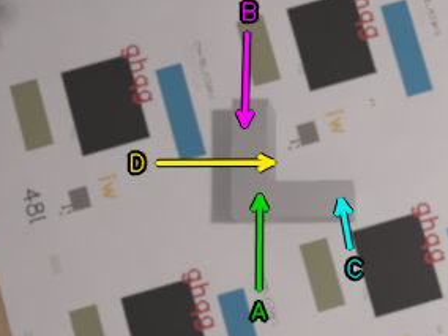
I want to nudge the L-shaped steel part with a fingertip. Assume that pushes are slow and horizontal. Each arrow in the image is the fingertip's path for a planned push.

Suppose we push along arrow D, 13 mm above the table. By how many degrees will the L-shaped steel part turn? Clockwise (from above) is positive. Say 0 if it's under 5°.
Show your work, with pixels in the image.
The push goes from [158, 163] to [272, 162].
In the image, it goes mostly right.
The center of mass is at [278, 179].
The push's line passes above the center of mass.
Pushing right, above the center of mass, turns it clockwise.
Answer: 36
